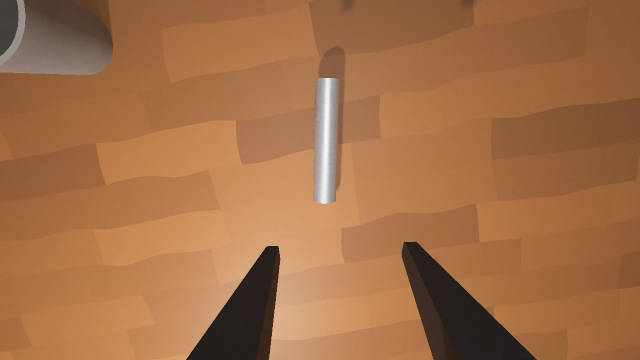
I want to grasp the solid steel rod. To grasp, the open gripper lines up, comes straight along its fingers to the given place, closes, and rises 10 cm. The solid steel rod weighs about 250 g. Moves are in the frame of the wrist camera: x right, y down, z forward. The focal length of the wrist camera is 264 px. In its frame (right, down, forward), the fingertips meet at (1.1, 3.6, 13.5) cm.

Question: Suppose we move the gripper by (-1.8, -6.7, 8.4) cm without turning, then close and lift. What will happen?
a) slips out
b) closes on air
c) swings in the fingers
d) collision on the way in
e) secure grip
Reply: e

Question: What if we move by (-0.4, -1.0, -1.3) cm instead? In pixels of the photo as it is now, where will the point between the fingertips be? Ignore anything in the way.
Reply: (334, 235)

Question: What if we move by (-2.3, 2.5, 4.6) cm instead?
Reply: (302, 269)

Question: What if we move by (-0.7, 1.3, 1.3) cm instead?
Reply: (326, 267)

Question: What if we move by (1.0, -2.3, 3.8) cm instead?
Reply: (352, 199)

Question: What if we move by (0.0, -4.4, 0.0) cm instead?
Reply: (341, 163)

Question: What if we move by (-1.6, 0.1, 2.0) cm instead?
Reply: (311, 243)

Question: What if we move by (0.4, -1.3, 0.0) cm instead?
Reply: (349, 225)

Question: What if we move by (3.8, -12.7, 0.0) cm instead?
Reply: (415, 1)
